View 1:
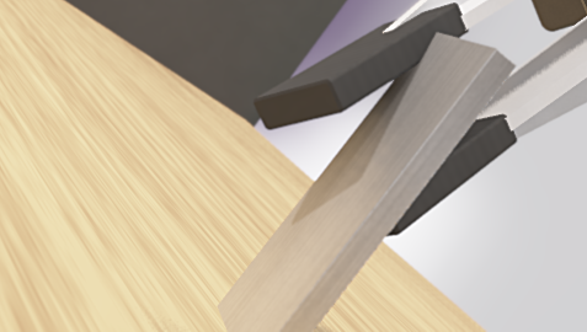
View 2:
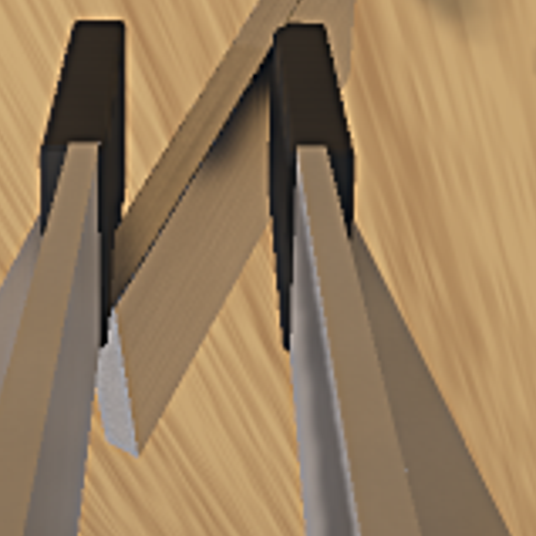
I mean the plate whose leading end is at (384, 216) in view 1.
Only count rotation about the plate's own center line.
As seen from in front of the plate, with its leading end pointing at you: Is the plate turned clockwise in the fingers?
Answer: no
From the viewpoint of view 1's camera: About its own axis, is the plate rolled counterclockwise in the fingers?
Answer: yes
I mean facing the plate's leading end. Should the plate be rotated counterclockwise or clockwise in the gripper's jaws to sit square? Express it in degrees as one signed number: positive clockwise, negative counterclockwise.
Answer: +27
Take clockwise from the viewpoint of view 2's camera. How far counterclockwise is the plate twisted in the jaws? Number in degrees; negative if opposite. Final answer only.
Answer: -27
